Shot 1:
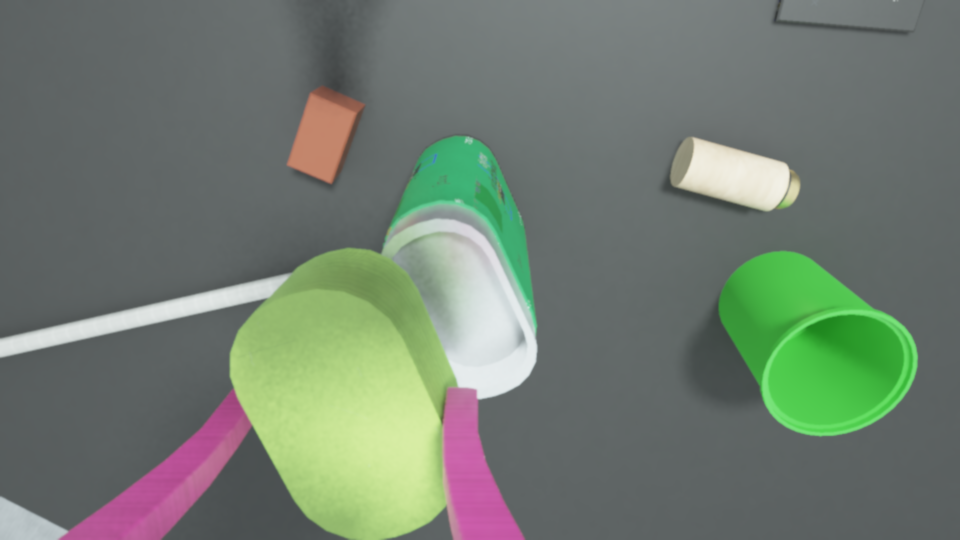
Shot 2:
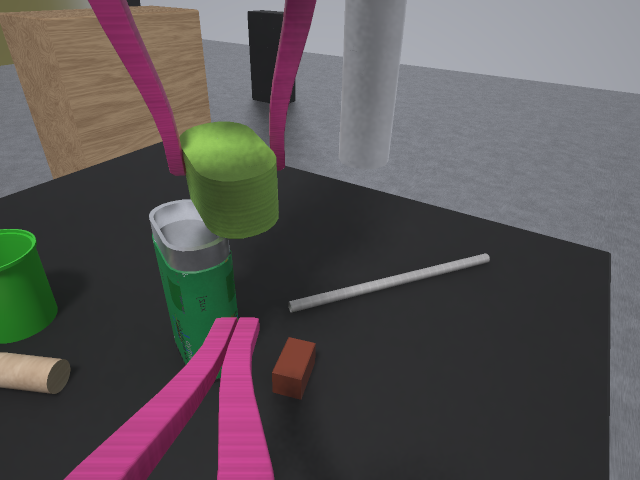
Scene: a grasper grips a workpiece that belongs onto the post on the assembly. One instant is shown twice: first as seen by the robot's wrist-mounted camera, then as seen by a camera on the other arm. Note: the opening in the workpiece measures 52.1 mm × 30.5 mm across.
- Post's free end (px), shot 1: (459, 314)
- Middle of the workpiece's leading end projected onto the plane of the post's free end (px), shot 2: (233, 210)
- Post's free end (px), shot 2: (187, 222)
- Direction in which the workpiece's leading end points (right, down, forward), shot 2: [-0.03, 0.76, 0.65]
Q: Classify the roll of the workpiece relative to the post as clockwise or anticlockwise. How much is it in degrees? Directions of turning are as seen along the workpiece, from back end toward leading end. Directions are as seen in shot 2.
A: 3 degrees clockwise
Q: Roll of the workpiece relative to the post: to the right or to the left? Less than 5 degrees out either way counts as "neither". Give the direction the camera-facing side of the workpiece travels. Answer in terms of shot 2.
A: neither
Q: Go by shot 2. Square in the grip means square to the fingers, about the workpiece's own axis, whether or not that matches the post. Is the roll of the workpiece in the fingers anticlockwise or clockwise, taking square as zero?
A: Anticlockwise
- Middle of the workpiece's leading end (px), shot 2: (233, 203)
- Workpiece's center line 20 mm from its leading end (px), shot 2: (228, 168)
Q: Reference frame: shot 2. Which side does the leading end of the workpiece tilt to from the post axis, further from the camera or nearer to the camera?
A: Further
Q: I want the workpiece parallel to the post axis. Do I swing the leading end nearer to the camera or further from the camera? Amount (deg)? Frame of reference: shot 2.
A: 8 degrees nearer
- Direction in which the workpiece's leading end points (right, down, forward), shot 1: [0.00, -0.29, 0.96]
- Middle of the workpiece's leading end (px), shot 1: (371, 358)
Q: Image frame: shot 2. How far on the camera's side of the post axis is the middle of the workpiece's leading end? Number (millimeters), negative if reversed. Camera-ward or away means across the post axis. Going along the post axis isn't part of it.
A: -7.5
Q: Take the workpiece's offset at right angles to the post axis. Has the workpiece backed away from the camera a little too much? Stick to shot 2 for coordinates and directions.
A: Yes
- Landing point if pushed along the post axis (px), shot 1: (374, 350)
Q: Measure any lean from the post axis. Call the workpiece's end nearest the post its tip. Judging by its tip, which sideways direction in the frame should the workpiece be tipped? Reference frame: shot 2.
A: Left
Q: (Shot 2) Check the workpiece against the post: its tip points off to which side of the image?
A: Right
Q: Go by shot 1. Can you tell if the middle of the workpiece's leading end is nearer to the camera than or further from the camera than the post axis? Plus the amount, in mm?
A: 14.9 mm further
